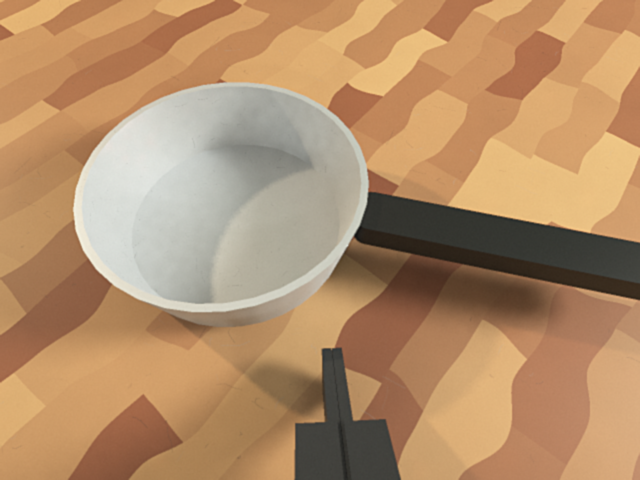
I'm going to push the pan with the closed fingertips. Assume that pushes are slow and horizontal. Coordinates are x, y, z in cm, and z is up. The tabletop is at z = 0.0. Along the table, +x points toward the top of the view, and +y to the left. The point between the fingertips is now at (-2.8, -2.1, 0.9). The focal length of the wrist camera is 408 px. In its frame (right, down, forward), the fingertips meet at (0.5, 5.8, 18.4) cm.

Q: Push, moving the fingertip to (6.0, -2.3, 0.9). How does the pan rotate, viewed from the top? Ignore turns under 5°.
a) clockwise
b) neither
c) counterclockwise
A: c

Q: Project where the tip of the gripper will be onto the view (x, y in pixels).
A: (332, 209)

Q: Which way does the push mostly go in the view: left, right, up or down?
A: up

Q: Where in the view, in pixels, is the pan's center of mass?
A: (255, 212)
